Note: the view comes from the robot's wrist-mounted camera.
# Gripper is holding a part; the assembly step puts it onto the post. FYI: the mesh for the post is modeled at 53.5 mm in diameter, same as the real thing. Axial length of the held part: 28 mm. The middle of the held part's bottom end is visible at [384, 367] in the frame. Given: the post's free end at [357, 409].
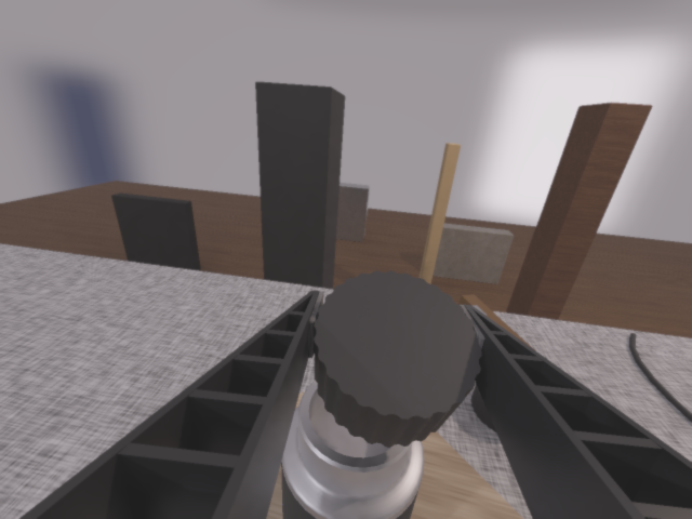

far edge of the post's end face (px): [364, 368]
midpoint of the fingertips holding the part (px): [388, 313]
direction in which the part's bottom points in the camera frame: [-0.07, 0.72, 0.69]
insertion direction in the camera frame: [-0.07, 0.91, 0.41]
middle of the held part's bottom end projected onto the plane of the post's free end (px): [376, 413]
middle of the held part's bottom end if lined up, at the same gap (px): [362, 363]
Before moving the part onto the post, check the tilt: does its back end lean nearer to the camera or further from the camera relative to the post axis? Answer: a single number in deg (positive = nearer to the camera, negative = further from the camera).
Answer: 19
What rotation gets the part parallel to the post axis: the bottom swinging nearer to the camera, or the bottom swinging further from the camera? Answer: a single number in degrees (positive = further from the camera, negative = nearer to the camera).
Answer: -19
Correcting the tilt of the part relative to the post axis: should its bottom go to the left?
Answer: no
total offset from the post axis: 9.0 mm
